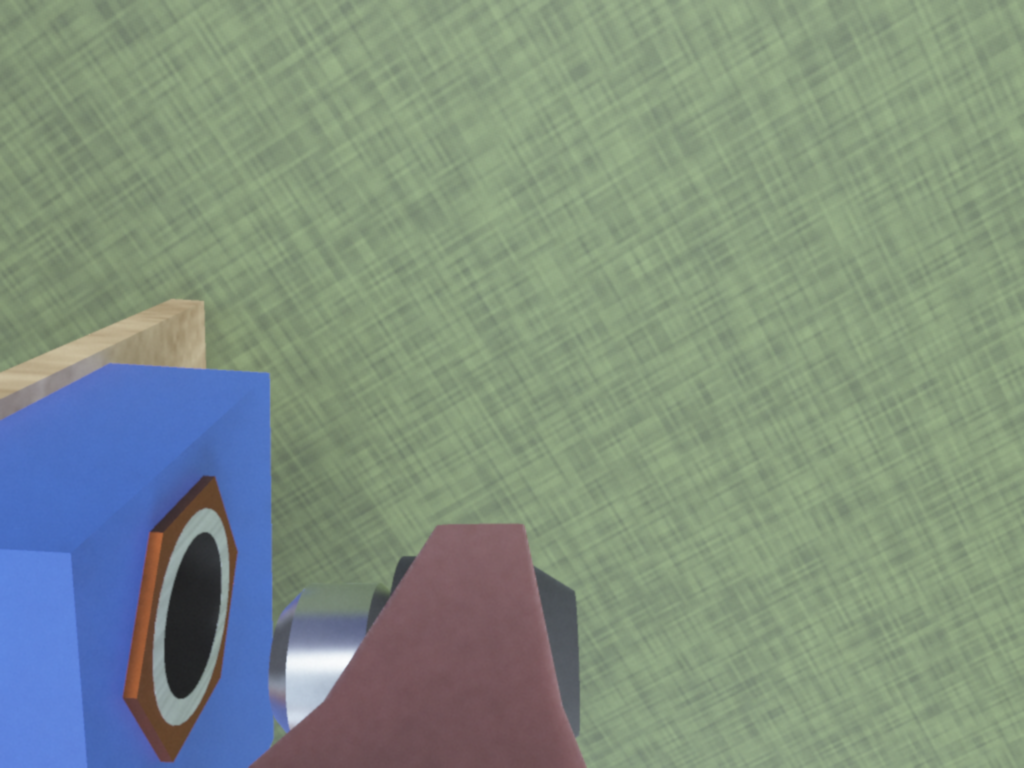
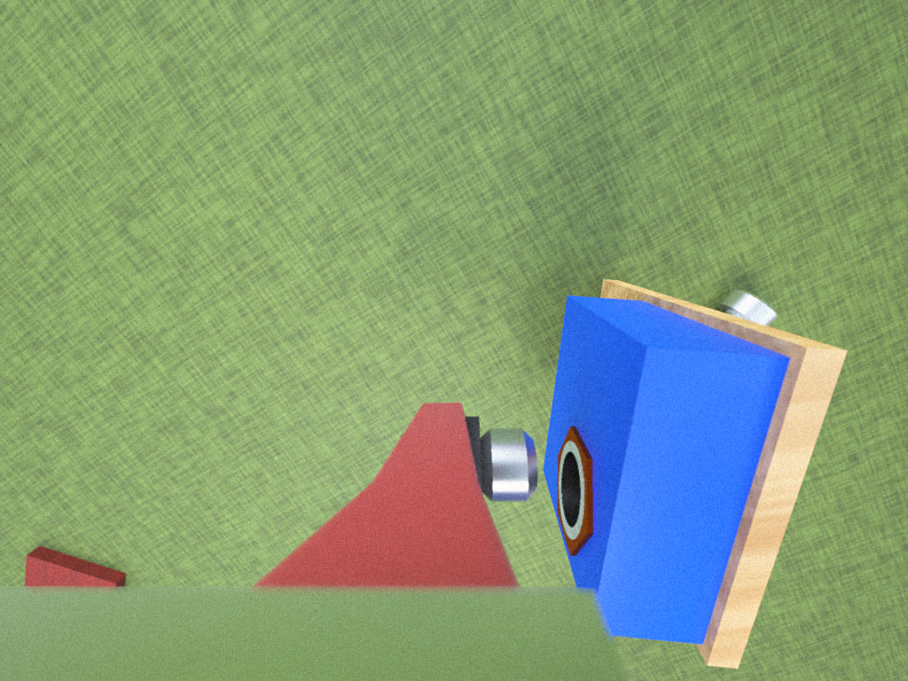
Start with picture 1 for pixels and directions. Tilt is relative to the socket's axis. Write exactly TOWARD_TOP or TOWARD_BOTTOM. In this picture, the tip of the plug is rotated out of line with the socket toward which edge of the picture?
TOWARD_BOTTOM

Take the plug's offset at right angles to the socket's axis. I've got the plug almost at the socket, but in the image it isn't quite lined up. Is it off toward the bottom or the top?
bottom

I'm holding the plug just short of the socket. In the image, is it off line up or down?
down

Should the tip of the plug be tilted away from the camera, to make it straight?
No

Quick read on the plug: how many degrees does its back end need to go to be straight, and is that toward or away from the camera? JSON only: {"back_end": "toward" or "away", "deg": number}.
{"back_end": "away", "deg": 3.9}

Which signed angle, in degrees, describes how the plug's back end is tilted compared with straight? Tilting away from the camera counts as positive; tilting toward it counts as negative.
-3.9°

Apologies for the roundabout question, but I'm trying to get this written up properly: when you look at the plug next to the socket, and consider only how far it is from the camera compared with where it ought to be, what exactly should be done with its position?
Move it closer to the camera

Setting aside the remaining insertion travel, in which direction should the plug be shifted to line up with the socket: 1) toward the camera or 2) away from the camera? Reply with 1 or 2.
1

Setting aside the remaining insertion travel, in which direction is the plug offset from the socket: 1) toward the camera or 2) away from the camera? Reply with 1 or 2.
2
